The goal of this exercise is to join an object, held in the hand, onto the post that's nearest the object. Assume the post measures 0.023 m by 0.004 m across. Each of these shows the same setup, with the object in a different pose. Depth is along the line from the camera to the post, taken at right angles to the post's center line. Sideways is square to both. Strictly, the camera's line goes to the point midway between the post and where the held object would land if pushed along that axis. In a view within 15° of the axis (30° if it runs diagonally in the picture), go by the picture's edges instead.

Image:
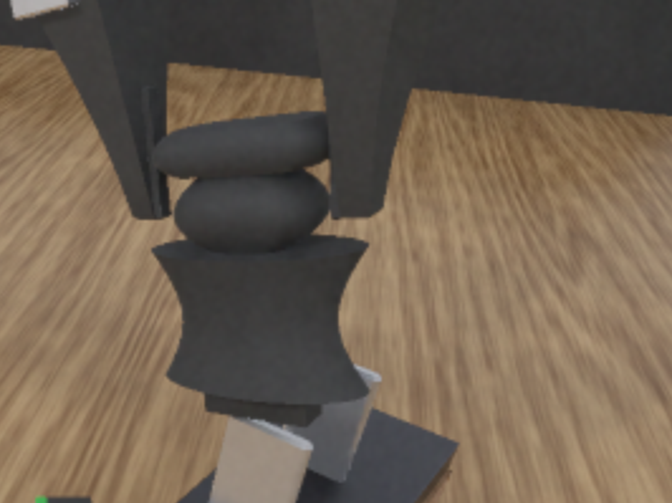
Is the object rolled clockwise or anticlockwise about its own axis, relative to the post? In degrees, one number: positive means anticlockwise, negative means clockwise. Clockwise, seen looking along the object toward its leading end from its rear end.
-1
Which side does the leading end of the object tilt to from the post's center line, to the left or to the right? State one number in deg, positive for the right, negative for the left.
16
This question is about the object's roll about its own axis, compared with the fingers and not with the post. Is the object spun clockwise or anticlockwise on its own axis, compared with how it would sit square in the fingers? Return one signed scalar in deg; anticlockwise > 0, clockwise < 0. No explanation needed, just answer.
3
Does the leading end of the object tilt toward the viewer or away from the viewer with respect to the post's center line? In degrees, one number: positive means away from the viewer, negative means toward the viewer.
-7
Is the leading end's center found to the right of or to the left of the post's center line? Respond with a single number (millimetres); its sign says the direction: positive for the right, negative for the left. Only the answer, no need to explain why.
-3.0
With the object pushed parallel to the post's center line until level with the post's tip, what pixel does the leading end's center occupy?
(258, 426)

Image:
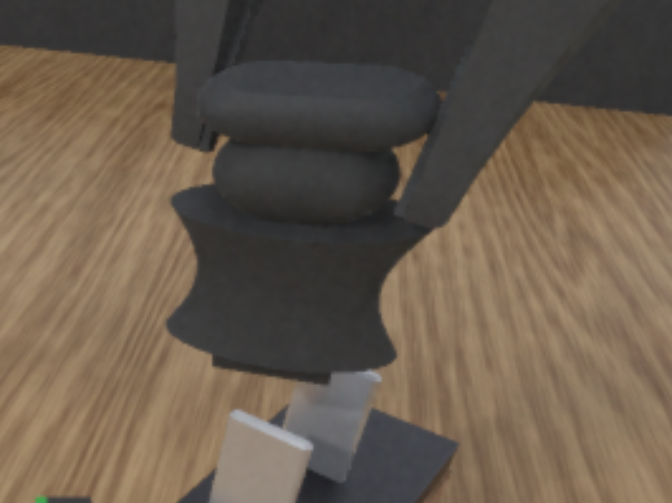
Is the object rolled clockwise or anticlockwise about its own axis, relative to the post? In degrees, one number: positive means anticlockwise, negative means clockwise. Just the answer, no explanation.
20
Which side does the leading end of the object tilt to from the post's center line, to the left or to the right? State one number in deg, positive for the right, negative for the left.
4
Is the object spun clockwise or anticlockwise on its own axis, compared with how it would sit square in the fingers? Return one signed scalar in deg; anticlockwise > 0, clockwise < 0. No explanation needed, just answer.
17
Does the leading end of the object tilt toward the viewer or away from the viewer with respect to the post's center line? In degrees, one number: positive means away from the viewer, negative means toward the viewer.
11
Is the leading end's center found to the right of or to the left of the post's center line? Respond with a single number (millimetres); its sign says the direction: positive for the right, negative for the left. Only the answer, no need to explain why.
-3.6
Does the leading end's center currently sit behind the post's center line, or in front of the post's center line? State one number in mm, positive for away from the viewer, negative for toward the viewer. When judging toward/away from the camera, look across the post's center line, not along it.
1.4
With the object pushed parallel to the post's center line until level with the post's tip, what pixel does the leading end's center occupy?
(257, 420)

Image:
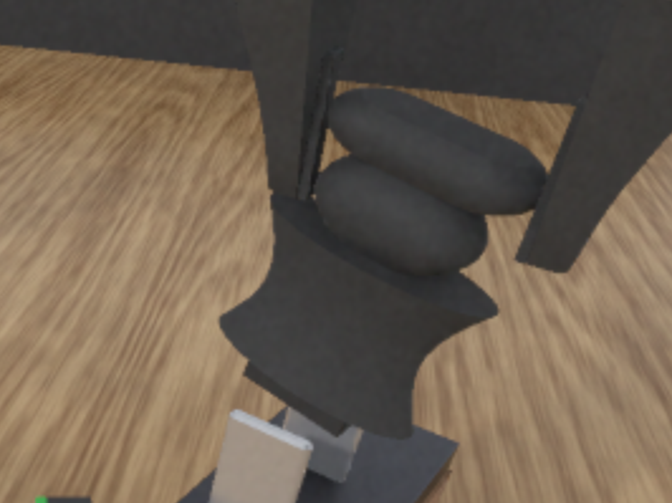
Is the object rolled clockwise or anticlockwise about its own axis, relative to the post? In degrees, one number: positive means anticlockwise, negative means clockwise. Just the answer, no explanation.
-3
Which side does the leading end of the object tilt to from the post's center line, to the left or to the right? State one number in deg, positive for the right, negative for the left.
-10
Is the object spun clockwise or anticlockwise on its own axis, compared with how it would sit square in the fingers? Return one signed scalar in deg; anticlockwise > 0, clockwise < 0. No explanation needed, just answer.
-3
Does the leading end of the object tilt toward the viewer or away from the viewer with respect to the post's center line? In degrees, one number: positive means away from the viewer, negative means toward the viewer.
4
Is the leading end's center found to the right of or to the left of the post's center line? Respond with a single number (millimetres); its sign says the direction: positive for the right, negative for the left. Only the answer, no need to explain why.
4.1
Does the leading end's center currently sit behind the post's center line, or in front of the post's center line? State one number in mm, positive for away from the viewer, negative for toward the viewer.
-0.4
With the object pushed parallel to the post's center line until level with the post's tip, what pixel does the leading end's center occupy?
(287, 431)

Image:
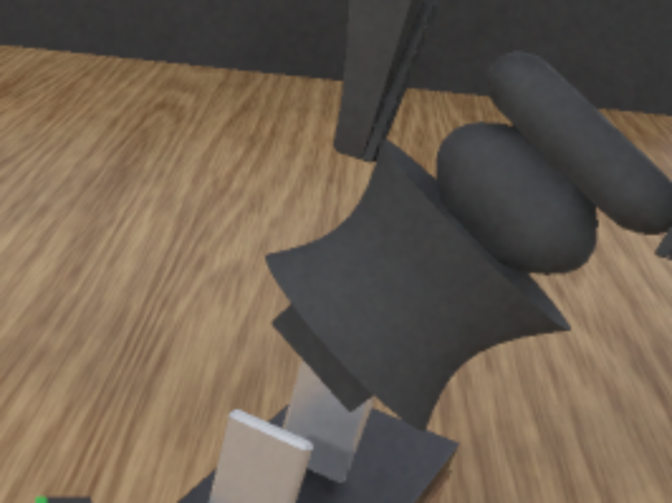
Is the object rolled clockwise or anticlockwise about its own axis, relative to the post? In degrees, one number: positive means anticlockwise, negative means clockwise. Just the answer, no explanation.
-1
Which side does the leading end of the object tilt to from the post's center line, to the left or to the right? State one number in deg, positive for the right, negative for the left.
-32
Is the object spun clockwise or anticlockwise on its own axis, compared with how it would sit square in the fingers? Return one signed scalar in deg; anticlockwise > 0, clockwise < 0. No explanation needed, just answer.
3
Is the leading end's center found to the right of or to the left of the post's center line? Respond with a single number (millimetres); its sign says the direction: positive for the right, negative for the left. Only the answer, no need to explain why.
5.9
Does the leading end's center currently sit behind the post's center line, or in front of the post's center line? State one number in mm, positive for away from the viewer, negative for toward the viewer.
-2.5
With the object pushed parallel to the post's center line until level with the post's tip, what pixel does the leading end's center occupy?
(293, 438)

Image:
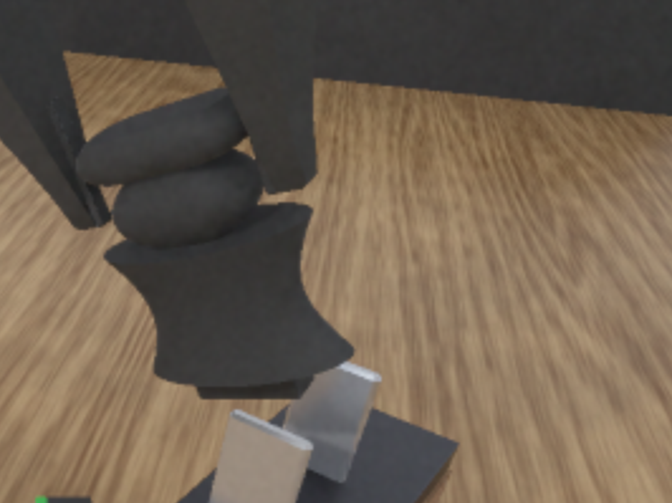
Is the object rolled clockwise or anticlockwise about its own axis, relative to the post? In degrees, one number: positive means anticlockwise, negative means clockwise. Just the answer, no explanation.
2
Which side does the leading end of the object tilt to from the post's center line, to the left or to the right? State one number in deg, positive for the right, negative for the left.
28
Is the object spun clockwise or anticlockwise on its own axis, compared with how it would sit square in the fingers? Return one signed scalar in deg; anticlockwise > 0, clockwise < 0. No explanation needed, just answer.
2
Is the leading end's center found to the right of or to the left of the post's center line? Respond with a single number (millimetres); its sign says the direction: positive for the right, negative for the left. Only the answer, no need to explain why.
-5.9
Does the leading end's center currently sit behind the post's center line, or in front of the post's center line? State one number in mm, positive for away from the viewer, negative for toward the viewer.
-3.5
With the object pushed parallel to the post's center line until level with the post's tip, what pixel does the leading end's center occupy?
(245, 428)

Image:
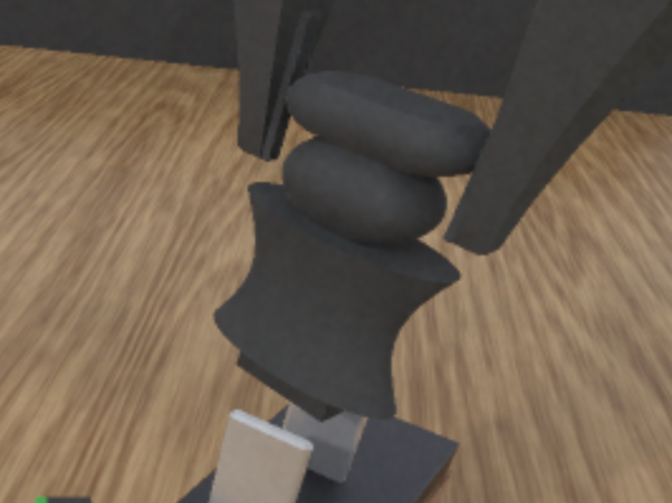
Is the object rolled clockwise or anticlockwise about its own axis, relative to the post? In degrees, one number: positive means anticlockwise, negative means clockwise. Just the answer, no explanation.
-14
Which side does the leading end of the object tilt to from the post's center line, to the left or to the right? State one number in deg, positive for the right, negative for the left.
-4
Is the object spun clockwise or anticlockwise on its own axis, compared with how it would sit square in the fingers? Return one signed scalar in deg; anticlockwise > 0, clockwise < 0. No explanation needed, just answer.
-2
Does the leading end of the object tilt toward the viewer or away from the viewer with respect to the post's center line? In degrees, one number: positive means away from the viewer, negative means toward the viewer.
0
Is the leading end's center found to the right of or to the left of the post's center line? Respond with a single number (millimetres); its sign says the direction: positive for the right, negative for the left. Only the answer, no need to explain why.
1.4
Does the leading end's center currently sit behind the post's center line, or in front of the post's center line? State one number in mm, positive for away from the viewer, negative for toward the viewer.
1.5
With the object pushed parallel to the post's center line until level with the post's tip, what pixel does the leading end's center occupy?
(277, 424)

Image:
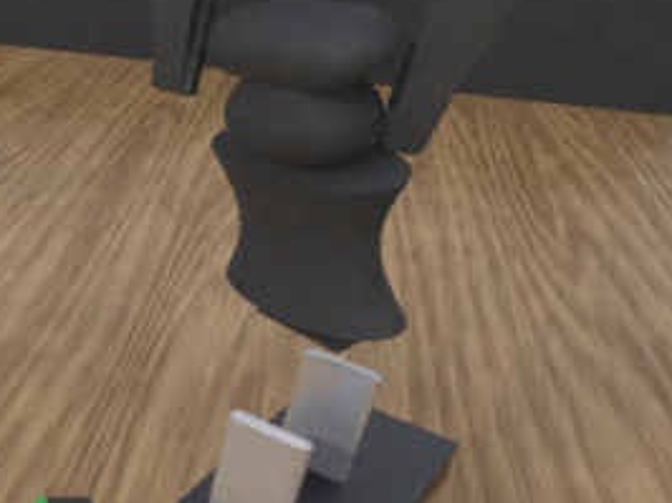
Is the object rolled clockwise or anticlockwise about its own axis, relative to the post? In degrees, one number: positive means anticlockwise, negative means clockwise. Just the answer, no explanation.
-22
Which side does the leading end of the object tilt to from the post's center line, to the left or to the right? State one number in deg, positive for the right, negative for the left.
15
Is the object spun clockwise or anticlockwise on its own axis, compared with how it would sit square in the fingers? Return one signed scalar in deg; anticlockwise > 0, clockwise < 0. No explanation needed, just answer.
-28
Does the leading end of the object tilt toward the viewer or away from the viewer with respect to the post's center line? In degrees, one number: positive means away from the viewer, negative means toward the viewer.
8
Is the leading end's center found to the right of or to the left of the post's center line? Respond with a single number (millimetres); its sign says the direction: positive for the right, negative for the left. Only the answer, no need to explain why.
2.3
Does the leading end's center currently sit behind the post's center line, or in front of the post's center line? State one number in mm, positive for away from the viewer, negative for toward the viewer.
6.2
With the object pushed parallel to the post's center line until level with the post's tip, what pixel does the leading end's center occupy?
(283, 416)

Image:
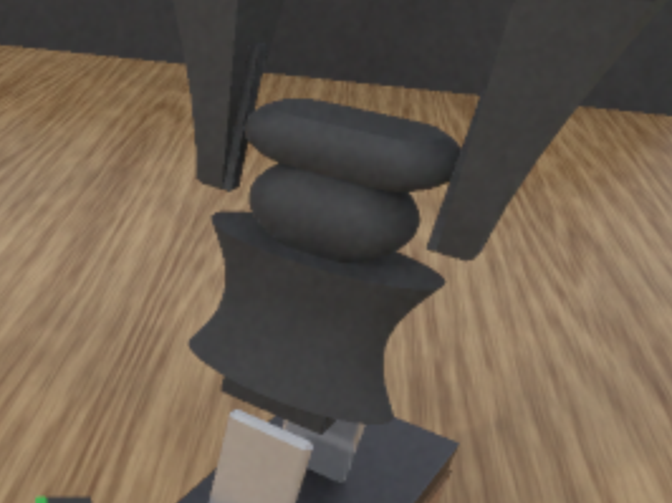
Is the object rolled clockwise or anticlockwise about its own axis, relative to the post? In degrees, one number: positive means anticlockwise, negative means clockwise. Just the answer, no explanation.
0
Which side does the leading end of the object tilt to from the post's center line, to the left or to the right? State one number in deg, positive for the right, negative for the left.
0
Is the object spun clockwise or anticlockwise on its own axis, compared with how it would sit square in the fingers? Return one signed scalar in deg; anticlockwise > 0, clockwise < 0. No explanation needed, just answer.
0
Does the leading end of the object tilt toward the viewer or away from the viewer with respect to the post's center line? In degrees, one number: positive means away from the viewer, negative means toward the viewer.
0
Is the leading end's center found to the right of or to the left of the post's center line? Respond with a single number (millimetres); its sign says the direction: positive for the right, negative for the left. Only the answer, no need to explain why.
0.0
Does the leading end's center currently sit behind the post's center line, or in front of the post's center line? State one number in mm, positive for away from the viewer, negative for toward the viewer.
0.0
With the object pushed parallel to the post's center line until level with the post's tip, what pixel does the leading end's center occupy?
(271, 426)
